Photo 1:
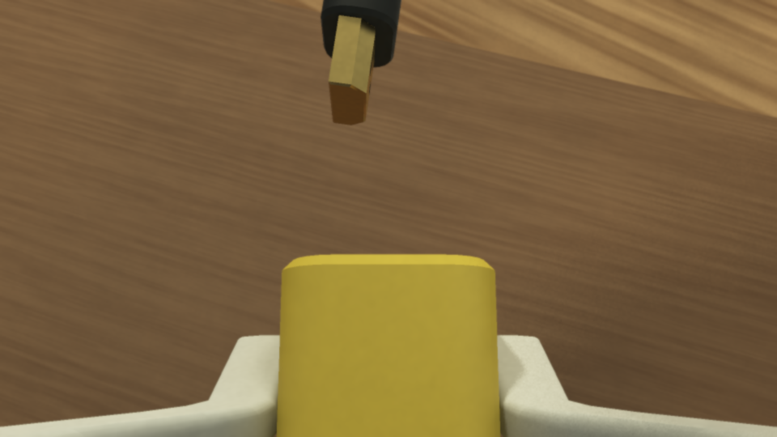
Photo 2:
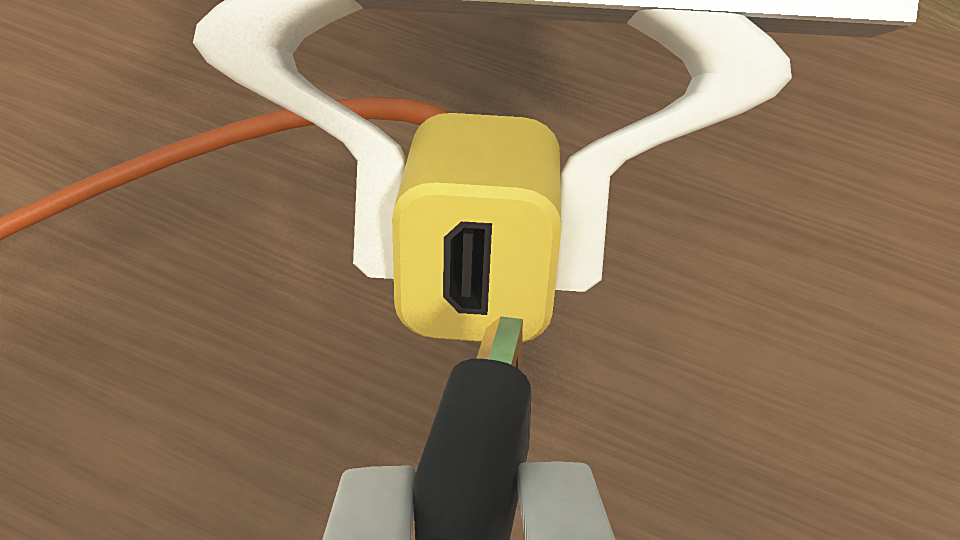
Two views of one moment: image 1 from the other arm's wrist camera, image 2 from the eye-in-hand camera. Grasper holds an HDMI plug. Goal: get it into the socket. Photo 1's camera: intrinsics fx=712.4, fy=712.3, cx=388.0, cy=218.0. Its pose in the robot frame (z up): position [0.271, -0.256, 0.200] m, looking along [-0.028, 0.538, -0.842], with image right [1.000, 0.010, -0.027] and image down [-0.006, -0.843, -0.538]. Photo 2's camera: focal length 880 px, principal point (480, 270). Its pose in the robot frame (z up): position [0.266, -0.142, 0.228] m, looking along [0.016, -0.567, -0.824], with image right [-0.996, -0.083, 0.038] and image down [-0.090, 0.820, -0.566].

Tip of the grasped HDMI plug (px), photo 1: (348, 107)
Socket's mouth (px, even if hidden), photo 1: (397, 271)
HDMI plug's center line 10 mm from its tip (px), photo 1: (359, 35)
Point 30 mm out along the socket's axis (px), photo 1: (397, 44)
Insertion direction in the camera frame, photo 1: [0.00, 0.98, -0.22]
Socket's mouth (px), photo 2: (466, 269)
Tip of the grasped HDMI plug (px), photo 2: (504, 360)
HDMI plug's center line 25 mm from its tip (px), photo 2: (461, 518)
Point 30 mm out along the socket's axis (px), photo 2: (446, 417)
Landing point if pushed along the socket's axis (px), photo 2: (510, 264)
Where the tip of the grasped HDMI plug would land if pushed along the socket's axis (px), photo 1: (345, 269)
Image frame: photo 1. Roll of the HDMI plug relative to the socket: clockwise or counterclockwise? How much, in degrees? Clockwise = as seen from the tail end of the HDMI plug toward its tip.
Counterclockwise, 2.4 degrees
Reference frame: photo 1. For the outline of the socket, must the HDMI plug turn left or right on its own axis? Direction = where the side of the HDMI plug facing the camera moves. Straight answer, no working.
Left
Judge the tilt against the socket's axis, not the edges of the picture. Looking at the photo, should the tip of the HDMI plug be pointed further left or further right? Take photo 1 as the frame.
It should be pointed further right.
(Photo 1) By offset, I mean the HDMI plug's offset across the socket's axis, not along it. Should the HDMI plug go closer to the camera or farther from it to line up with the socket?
Farther
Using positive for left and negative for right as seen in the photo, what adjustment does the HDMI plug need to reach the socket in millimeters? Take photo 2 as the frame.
+6.2 mm
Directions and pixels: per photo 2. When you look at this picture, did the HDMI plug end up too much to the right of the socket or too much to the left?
right
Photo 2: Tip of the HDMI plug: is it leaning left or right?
Right.
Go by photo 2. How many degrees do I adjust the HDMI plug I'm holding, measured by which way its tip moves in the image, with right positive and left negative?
-7.5°
